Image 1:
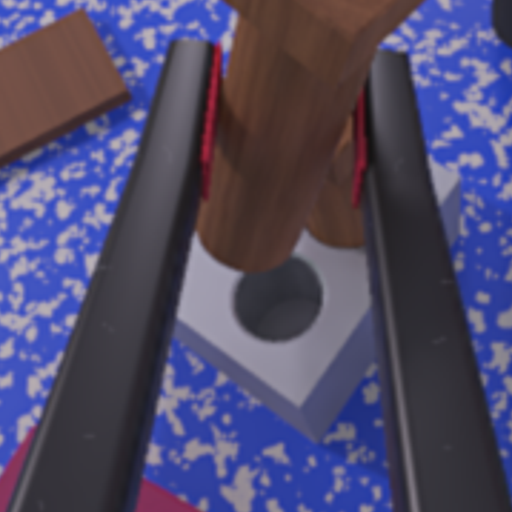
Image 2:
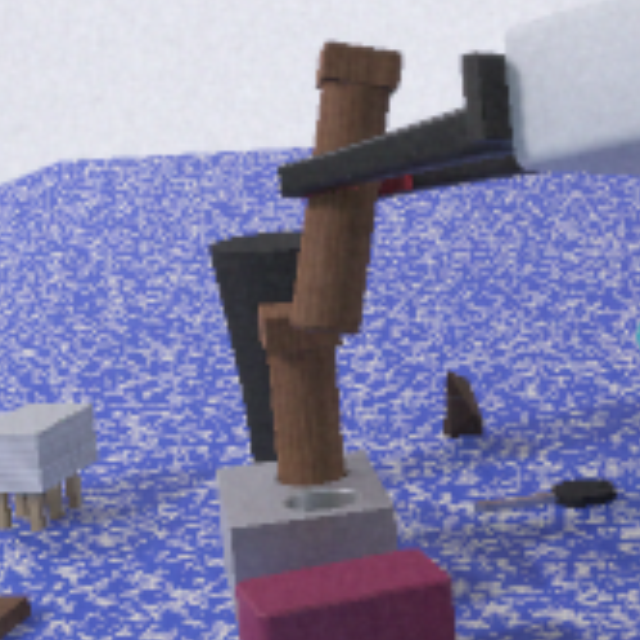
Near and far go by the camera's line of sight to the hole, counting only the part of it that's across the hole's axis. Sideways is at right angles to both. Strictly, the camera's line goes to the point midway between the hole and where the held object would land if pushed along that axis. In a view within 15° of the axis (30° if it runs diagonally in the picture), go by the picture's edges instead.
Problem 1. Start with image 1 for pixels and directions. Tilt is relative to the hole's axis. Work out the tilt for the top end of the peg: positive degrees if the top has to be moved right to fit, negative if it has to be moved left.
-17°
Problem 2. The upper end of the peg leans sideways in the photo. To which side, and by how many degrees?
Right, 17°
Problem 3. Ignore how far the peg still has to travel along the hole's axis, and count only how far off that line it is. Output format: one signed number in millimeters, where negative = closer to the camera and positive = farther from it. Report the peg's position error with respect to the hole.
-5
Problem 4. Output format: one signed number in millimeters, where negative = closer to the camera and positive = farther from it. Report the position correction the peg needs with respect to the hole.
5
